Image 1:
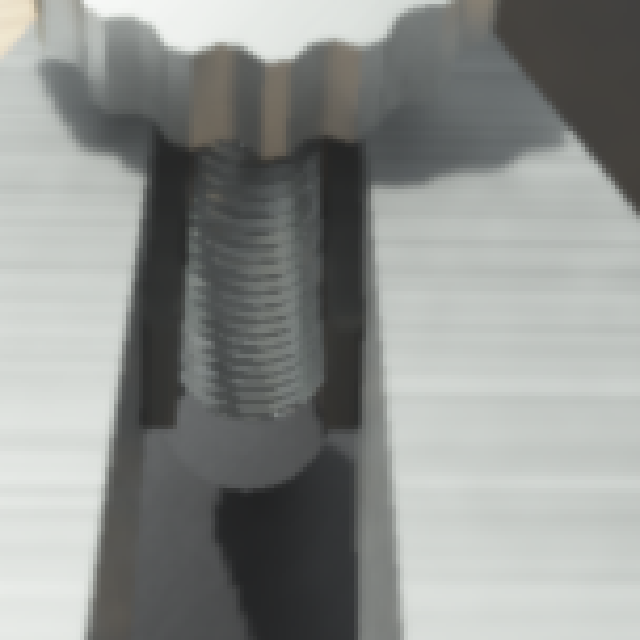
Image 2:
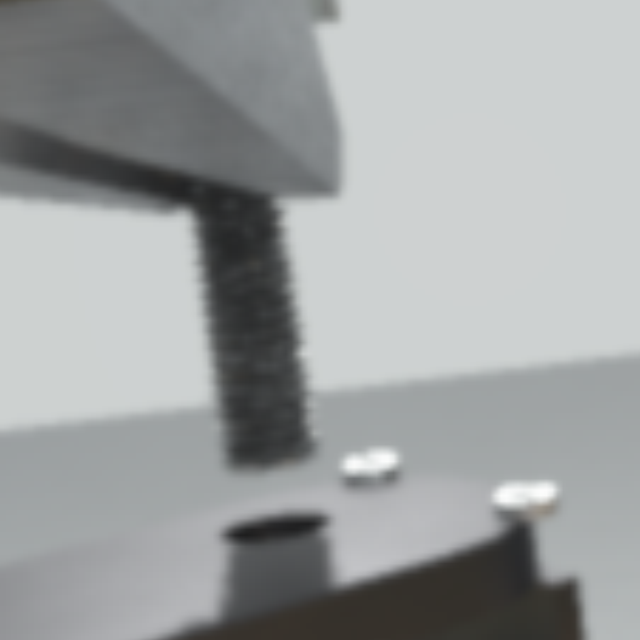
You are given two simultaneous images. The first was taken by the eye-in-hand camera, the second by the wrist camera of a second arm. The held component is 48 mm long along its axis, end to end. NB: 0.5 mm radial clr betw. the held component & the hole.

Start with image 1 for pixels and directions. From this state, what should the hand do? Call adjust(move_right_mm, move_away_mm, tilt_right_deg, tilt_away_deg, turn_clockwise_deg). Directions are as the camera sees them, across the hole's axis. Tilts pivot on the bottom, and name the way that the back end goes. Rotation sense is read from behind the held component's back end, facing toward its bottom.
adjust(-0.2, -0.3, 0, 0, 0)
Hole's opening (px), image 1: [247, 401]
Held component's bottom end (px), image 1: [252, 346]
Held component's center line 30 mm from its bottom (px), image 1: [260, 63]
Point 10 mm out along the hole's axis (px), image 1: [249, 322]
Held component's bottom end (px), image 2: [270, 461]
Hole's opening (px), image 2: [276, 527]
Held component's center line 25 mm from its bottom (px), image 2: [236, 203]
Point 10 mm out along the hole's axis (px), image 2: [262, 425]
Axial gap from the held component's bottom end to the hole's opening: 6.4 mm
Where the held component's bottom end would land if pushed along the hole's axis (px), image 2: [279, 526]
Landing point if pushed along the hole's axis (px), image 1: [251, 396]
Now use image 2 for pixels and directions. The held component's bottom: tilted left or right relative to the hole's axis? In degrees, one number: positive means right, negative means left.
0
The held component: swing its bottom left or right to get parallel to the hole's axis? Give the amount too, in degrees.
0 degrees
